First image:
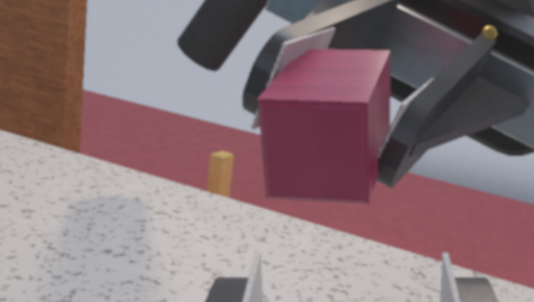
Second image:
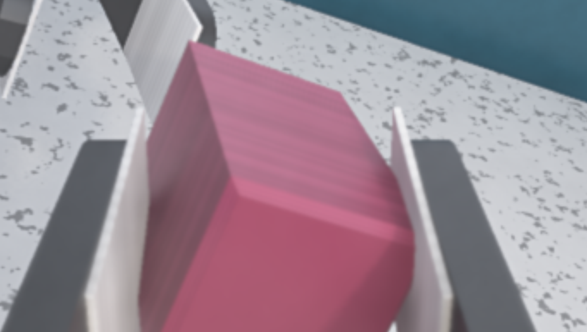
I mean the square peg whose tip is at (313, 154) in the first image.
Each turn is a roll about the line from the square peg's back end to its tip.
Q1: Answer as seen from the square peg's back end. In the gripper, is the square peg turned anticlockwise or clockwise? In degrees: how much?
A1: clockwise, 23°
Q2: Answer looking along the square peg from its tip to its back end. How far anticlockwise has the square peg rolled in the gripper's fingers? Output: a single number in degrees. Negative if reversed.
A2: 23
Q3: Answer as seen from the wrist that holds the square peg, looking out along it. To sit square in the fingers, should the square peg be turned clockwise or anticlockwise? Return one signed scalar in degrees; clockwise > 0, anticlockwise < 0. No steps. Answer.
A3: -23
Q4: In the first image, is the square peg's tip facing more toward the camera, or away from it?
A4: toward
